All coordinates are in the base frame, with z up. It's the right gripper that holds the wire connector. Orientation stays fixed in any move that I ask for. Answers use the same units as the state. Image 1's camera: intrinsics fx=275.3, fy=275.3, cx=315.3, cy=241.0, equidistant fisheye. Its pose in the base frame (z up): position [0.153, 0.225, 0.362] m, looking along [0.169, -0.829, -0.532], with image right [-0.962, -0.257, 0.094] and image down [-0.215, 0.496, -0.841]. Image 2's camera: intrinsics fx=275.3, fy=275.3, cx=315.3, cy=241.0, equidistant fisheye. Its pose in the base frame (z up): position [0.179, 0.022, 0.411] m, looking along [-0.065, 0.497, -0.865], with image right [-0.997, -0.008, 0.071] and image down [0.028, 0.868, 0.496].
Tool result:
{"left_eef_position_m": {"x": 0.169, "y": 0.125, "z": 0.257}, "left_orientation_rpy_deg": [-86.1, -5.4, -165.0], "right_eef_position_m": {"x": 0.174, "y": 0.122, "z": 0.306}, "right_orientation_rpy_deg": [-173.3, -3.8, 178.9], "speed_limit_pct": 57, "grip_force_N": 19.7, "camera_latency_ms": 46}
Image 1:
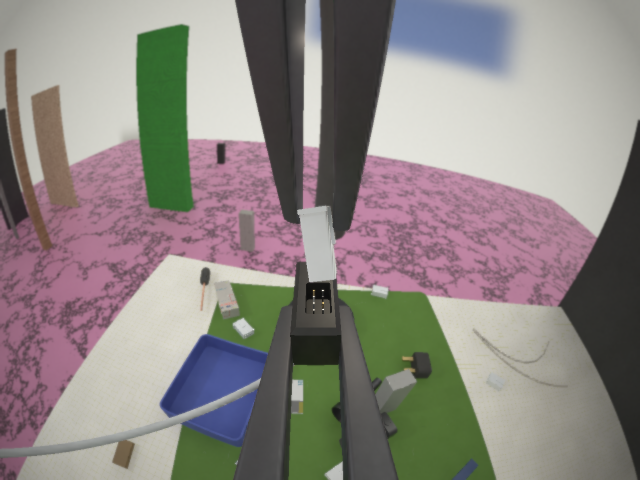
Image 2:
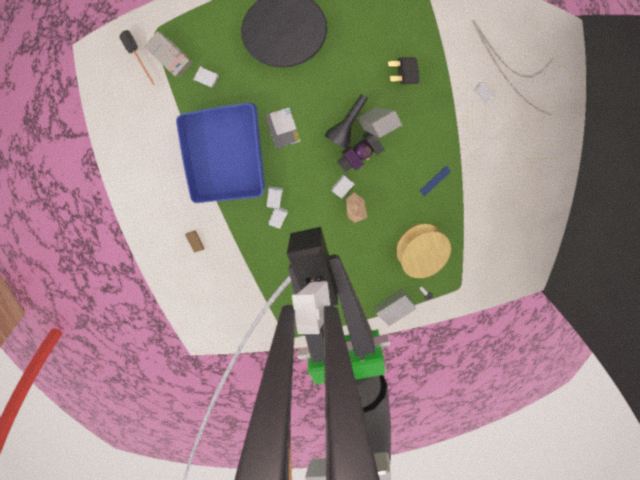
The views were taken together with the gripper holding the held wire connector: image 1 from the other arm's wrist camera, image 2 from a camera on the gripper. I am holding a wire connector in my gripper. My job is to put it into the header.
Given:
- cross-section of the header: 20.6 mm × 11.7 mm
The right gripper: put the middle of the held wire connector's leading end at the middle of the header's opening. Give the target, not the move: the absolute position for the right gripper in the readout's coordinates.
{"x": 0.175, "y": 0.124, "z": 0.295}

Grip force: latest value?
19.7 N
